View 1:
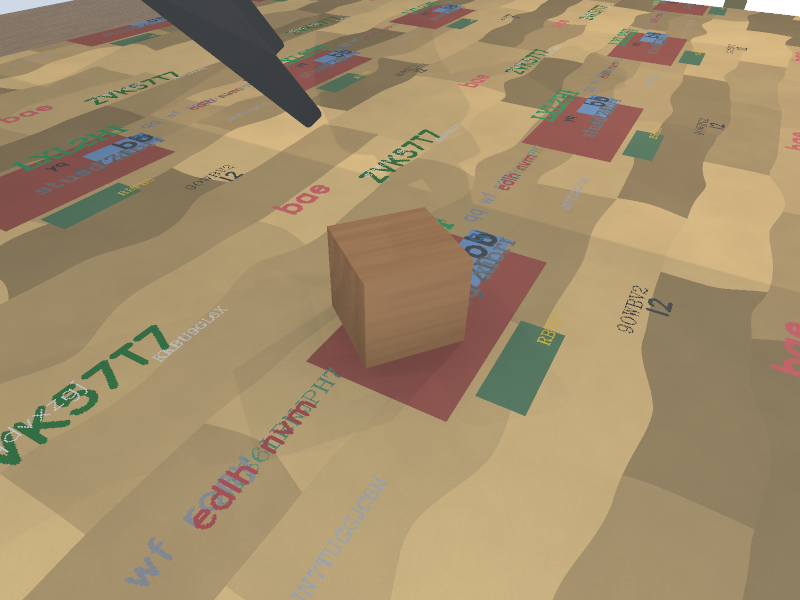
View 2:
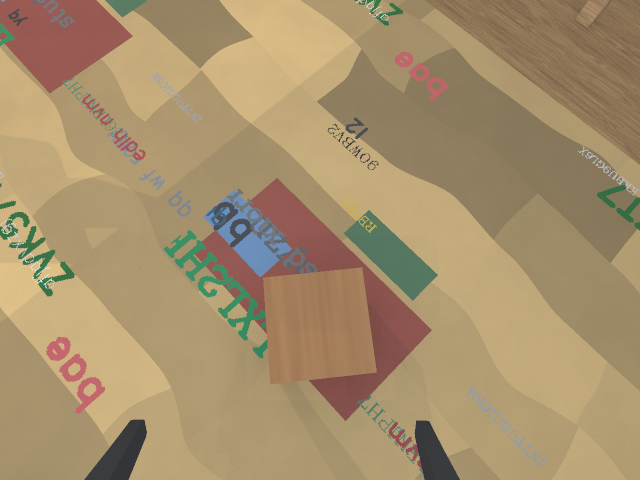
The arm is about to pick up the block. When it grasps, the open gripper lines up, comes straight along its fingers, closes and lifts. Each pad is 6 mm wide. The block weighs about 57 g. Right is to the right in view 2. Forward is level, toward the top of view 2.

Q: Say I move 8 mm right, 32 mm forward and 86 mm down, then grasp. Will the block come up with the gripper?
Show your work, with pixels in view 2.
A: Open fingertips: (238, 333) and (389, 334)
Their height above the table: 23 mm
Way in: clear.
The fingers overlap it by 29 mm from their tips.
Width at the pads: 46 mm
Once gripped, the pads press on it head-on.
Weight: about 57 g
Center of mass: (318, 328)
The pads can hold that.
Answer: Yes.

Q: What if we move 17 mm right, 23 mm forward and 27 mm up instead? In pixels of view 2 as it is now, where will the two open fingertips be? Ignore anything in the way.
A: (186, 329) and (507, 331)

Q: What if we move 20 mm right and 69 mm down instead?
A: (254, 407) and (427, 407)

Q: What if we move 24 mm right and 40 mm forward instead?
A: (240, 282) and (484, 283)

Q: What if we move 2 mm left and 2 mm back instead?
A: (135, 434) and (407, 435)

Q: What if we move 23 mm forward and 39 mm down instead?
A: (192, 347) and (388, 348)

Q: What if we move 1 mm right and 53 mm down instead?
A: (200, 410) and (388, 410)

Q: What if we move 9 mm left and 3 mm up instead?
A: (107, 427) and (384, 428)

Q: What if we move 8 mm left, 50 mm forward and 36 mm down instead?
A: (176, 275) and (366, 276)
